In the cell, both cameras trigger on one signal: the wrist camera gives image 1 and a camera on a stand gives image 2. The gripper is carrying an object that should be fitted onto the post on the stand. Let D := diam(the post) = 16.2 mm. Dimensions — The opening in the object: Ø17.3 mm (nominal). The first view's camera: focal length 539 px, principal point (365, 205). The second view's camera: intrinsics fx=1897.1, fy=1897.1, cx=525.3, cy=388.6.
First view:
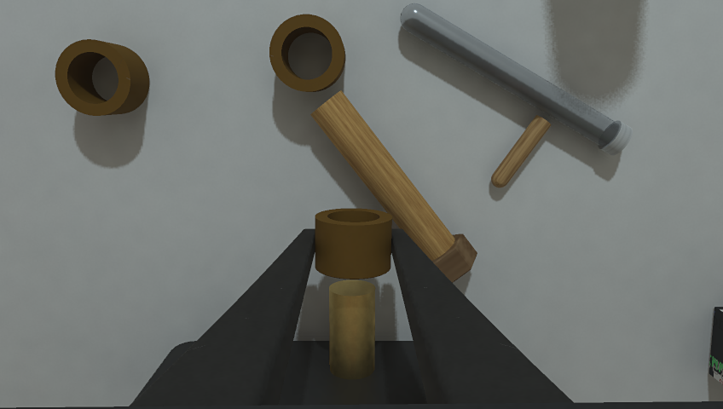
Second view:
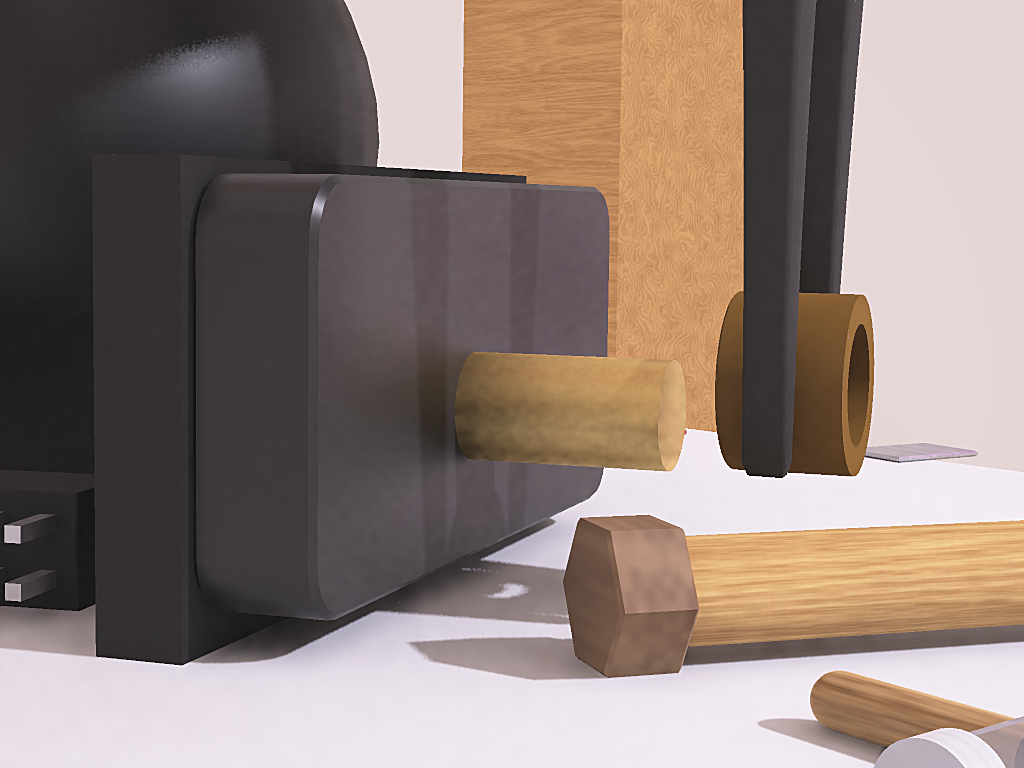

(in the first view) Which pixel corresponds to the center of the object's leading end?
(352, 266)
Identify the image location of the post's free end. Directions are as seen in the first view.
(352, 287)
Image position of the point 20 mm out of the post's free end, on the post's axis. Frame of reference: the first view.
(352, 232)
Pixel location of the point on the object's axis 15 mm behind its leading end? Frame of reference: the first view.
(353, 223)
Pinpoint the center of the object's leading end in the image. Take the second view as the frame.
(736, 380)
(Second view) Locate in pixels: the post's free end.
(672, 415)
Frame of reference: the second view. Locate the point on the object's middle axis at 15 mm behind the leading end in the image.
(841, 384)
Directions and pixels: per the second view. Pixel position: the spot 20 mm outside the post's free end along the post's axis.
(809, 422)
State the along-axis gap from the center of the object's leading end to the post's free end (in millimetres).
9.3 mm
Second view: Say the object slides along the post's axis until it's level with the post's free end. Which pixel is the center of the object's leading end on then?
(672, 377)
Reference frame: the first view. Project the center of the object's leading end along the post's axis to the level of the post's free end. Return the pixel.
(352, 293)
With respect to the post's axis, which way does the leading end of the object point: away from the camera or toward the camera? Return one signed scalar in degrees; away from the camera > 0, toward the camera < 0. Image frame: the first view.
0.1
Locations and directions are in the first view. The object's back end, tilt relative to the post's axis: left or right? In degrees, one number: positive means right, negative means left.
0.8
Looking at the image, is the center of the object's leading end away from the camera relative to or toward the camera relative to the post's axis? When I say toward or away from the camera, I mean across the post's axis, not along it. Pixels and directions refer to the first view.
Toward
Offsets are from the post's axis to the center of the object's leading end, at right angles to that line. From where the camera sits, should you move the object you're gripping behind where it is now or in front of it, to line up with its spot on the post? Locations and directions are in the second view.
Behind
